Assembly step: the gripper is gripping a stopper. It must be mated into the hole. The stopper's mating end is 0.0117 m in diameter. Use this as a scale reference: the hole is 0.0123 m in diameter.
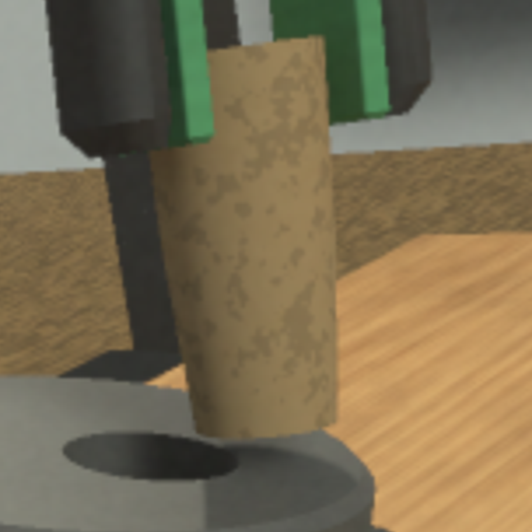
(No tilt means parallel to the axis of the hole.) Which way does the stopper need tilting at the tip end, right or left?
Left
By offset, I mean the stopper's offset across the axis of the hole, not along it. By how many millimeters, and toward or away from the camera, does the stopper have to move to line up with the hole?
3 mm toward the camera.
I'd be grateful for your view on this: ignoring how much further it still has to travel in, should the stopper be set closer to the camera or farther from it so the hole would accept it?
closer
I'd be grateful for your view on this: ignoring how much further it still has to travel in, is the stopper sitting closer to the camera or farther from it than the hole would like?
farther
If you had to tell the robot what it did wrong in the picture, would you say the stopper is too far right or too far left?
I'd say it's too far right.
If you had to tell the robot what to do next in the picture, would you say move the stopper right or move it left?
I'd say move it left.
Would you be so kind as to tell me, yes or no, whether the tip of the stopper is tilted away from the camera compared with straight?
No
